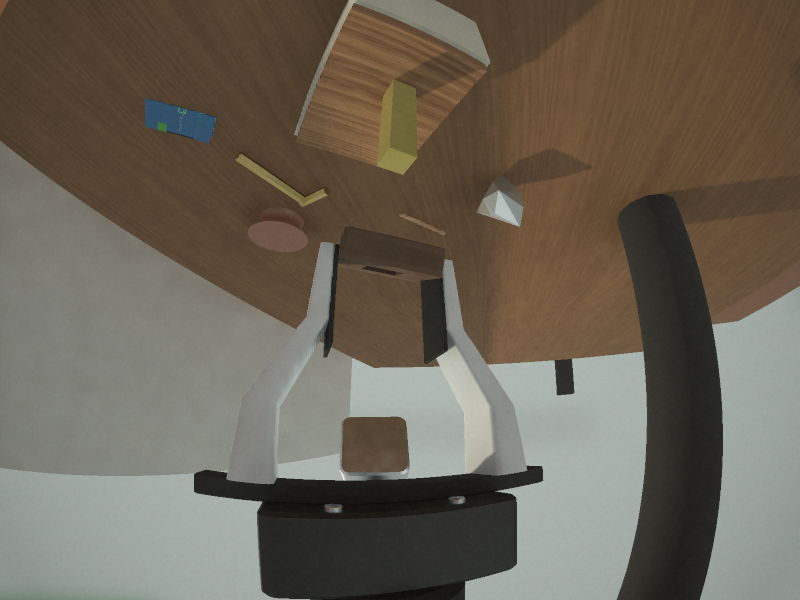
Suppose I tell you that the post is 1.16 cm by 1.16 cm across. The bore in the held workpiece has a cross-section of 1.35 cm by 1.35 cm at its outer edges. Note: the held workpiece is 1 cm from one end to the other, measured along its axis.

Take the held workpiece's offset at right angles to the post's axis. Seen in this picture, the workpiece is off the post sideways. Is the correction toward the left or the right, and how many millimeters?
Toward the right, 2 mm

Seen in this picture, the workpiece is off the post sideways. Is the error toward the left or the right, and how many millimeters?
Toward the left, 2 mm

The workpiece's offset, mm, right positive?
-2 mm

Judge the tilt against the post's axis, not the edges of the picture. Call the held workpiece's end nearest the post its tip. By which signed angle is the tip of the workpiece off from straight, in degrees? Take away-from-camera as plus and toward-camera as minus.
-18°

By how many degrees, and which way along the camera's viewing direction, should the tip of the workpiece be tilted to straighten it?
18° away from the camera

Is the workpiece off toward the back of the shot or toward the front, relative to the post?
Toward the back

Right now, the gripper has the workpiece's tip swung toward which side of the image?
Right

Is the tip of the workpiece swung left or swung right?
It's swung right.

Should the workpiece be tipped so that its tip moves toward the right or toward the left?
Its tip should move toward the left.
